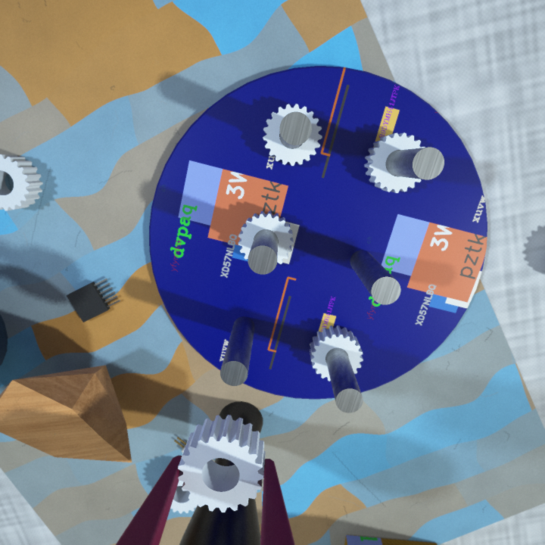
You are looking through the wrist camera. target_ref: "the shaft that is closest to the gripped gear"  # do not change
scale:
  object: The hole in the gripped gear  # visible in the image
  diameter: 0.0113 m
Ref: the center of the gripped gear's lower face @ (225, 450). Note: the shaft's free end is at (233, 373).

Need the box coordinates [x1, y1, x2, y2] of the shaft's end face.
[220, 361, 247, 385]

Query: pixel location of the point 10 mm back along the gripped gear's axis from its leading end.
(221, 471)

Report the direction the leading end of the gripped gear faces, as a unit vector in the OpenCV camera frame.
[0.03, -0.20, 0.98]

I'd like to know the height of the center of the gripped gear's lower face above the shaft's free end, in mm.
36.0

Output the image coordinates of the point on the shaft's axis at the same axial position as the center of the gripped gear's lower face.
(222, 427)

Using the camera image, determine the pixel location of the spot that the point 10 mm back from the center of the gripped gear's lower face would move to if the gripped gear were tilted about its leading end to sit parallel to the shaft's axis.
(221, 472)

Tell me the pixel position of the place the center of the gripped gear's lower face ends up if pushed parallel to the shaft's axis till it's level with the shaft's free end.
(236, 392)

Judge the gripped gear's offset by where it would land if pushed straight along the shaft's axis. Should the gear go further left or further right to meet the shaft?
left

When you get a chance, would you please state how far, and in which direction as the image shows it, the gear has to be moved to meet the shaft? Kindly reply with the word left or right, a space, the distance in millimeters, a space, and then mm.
left 2.6 mm

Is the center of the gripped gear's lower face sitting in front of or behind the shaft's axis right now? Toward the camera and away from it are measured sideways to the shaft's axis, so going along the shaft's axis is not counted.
Behind

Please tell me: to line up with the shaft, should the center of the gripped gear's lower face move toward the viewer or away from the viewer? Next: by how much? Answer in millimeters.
8.0 mm toward
